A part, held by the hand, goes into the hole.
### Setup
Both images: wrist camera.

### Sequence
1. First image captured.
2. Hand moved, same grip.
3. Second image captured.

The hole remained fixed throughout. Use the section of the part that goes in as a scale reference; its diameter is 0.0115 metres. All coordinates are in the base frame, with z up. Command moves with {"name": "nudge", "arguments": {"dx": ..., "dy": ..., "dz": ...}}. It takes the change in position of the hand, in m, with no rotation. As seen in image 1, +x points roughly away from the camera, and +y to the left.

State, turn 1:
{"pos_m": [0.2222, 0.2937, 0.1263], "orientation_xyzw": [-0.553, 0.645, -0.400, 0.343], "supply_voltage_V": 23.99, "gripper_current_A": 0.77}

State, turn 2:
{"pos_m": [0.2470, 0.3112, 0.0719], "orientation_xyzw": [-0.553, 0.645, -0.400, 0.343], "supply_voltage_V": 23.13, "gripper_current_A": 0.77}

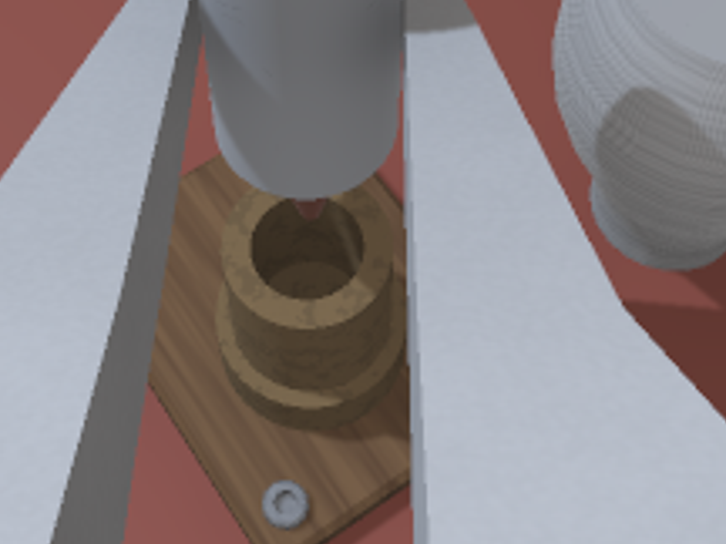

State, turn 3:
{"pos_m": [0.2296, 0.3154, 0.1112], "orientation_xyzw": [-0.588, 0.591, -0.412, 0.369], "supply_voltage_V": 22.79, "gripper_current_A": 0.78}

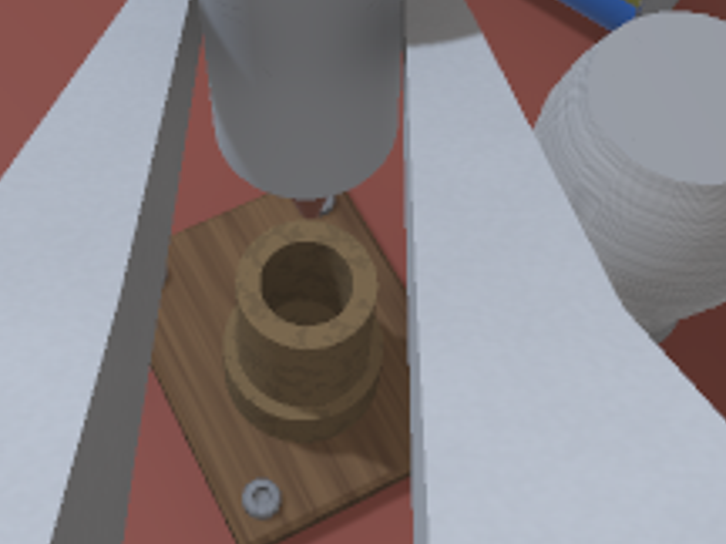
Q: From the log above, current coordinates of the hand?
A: [0.2296, 0.3154, 0.1112]

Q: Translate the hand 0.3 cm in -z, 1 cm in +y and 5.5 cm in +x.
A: {"name": "nudge", "arguments": {"dx": 0.0550, "dy": 0.0100, "dz": -0.0030}}
